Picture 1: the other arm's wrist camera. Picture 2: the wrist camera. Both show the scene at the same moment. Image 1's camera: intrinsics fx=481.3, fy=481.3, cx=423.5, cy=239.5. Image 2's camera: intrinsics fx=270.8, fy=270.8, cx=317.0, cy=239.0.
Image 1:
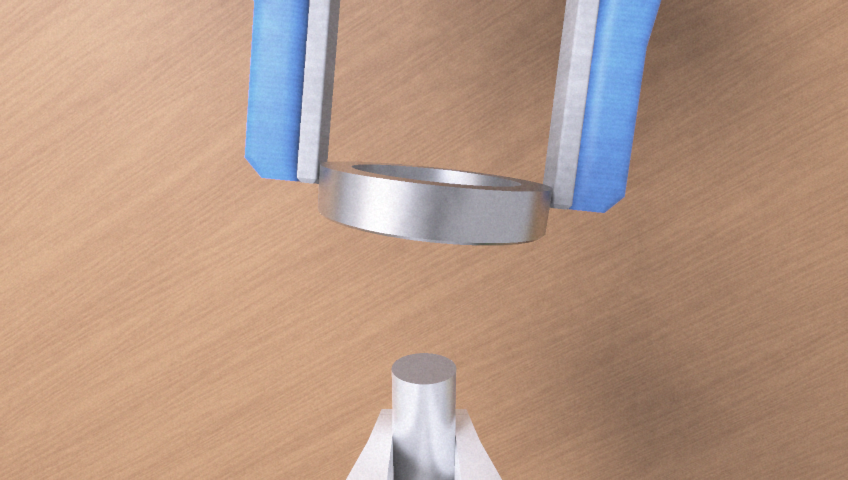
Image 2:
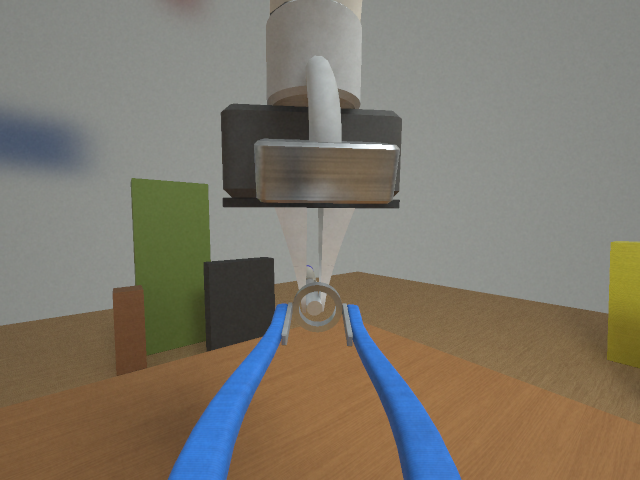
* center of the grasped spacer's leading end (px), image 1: x=431, y=219
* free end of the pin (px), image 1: x=424, y=367
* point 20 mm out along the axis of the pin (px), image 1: x=424, y=238
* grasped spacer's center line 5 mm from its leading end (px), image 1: x=436, y=175
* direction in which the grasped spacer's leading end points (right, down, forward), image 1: [-0.10, 0.97, 0.21]
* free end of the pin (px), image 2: x=314, y=308
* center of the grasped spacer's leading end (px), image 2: x=317, y=305
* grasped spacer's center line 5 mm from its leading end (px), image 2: x=317, y=309
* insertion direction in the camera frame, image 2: [-0.10, -0.16, 0.98]
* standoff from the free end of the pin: 25 mm
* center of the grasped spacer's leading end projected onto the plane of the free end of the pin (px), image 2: x=313, y=288
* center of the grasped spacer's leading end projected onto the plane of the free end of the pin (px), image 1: x=430, y=416
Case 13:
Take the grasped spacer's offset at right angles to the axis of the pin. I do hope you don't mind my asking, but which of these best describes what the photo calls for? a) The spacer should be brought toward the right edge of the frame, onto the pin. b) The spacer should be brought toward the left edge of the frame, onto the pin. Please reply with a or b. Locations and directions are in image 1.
b
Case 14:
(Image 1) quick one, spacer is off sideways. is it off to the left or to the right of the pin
to the right
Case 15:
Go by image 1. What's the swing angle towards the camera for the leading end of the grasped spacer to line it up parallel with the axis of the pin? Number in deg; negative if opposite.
-1
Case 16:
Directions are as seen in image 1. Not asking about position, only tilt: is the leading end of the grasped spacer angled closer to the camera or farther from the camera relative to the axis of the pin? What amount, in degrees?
closer, 1 degree
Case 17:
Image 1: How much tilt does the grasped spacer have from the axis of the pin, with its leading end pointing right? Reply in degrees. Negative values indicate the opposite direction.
-6
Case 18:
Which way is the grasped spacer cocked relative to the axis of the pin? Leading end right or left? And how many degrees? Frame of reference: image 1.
left, 6 degrees
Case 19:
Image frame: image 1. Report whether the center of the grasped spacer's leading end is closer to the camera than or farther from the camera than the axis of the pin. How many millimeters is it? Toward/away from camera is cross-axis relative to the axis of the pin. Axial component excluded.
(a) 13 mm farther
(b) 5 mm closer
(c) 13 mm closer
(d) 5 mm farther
c
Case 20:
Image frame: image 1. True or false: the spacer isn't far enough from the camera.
True
